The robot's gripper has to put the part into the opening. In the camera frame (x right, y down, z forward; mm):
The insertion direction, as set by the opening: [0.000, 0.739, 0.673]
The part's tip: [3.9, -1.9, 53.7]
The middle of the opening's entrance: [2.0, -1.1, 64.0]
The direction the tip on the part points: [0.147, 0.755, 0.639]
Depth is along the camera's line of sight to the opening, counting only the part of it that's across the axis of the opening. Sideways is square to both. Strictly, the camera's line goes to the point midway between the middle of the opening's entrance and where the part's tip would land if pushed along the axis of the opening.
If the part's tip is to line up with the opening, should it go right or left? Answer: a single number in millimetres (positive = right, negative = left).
-2.4
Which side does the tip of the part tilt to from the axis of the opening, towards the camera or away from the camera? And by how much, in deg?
2 deg towards
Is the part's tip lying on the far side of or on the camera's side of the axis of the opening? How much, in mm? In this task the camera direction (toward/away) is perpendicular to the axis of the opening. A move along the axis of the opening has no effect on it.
6.9 mm to the camera's side
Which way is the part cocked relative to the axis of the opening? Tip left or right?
right
